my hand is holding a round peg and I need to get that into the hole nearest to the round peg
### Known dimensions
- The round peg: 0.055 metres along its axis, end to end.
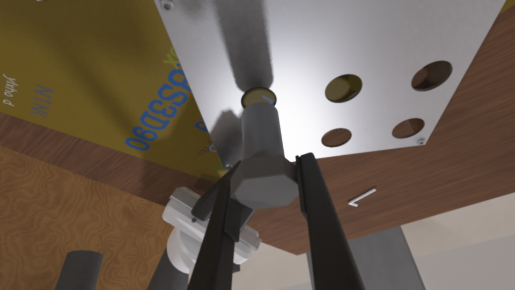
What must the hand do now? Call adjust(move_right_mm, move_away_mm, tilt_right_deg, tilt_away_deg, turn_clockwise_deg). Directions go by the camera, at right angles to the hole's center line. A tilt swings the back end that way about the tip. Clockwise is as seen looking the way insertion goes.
adjust(0.0, 0.0, 0, 0, 0)
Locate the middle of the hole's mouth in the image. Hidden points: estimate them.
(258, 101)
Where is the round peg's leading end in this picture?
(260, 113)
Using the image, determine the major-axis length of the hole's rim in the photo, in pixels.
36 px
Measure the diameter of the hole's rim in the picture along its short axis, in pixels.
27 px
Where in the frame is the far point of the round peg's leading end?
(260, 123)
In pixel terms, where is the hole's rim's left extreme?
(240, 103)
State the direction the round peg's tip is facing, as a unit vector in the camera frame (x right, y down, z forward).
[-0.06, -0.78, 0.62]
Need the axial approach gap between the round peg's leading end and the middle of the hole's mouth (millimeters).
10.7 mm
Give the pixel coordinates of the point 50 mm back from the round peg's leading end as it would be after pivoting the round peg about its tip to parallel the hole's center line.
(266, 185)
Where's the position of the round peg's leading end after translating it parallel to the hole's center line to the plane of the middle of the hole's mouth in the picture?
(258, 101)
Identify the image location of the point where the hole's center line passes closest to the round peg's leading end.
(260, 113)
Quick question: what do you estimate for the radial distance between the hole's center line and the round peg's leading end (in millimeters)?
0.0 mm
